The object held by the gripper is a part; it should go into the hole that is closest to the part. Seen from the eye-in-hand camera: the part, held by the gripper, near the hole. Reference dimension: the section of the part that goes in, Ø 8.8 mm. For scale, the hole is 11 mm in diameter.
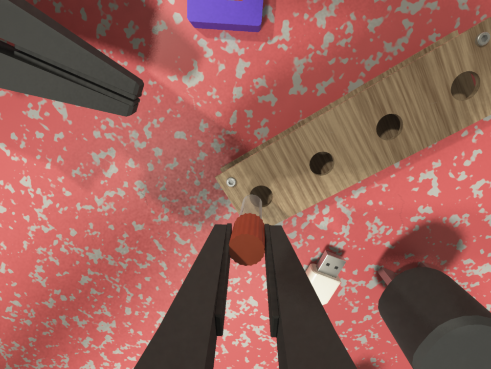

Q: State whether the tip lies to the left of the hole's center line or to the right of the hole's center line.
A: Left
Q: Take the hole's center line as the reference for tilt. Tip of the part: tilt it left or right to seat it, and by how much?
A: Left by 2°
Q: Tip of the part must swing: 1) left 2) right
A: 1
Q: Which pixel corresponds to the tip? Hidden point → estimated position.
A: [252, 203]
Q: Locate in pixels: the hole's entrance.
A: [261, 196]
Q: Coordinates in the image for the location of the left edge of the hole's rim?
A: [249, 196]
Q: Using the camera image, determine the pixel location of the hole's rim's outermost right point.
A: [272, 196]
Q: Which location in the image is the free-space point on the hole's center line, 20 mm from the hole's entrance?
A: [262, 214]
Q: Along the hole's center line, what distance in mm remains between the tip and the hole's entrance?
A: 7.9 mm
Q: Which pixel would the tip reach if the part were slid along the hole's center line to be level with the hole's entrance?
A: [252, 196]
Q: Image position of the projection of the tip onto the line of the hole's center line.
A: [261, 202]
